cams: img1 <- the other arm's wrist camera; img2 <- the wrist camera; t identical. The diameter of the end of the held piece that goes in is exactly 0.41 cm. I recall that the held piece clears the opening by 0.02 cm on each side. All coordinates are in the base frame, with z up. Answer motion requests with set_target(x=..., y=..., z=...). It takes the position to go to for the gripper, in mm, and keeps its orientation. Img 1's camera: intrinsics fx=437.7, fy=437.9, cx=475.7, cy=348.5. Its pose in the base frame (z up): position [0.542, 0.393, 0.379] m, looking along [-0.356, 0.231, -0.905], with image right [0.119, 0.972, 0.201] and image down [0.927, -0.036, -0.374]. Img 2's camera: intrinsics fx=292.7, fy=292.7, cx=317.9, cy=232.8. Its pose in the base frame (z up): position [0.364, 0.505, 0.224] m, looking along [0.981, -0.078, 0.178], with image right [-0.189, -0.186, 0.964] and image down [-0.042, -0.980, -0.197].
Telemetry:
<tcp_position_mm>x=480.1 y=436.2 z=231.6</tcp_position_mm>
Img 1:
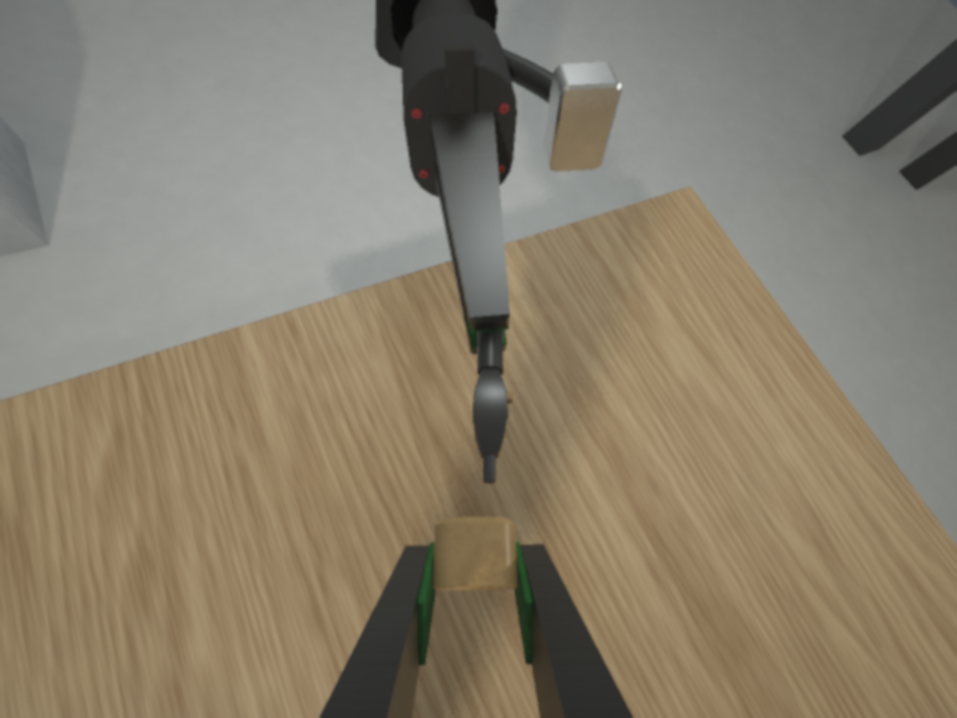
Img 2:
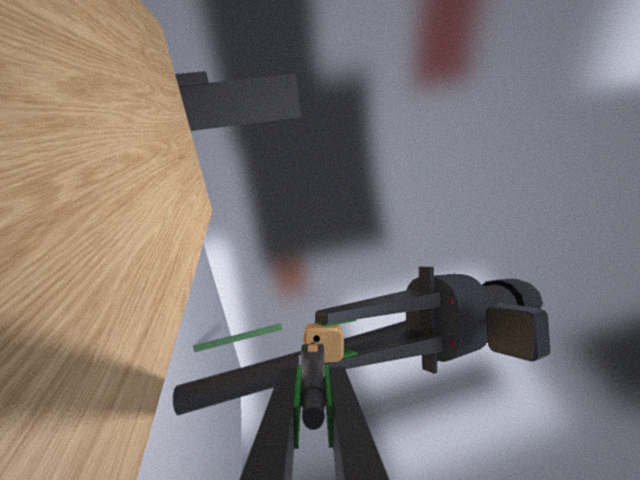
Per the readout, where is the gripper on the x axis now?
480.1 mm
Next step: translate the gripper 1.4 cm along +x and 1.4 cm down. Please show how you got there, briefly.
Now at x=480.1 y=436.2 z=231.6
Move by x=14.0 y=0.0 z=-14.0
x: 480.1 + 14.0 = 494.1
y: 436.2 + 0.0 = 436.2
z: 231.6 - 14.0 = 217.6
Final answer: set_target(x=494.1, y=436.2, z=217.6)
